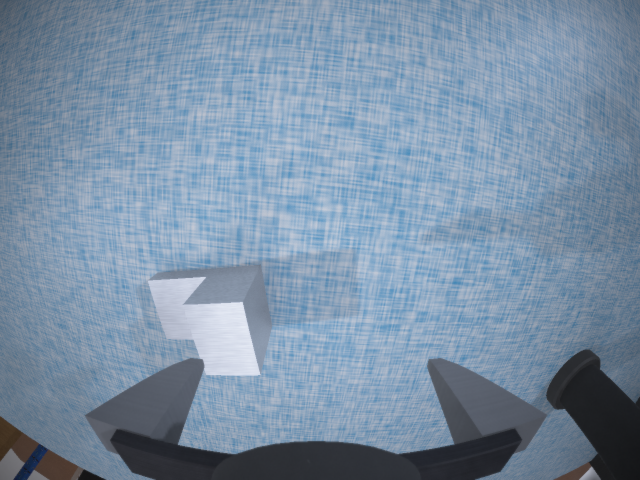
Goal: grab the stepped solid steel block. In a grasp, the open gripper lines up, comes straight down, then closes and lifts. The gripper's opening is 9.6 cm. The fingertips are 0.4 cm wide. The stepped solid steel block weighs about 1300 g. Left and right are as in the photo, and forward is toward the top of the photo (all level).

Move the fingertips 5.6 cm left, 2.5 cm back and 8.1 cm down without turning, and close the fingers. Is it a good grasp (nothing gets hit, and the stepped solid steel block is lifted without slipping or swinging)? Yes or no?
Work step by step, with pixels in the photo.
Open fingertips: [174, 315] and [303, 321]
Their height above the table: 2.8 cm
Way in: clear.
The fingers overlap it by 3.2 cm from their tips.
Width at the pads: 3.8 cm
Once gripped, the pads press on it about 5° from head-on.
Weight: about 1300 g
Center of mass: [219, 314], 1.3 cm horizontally from the middle of where it's gripped
The pads can hold that.
Answer: Yes
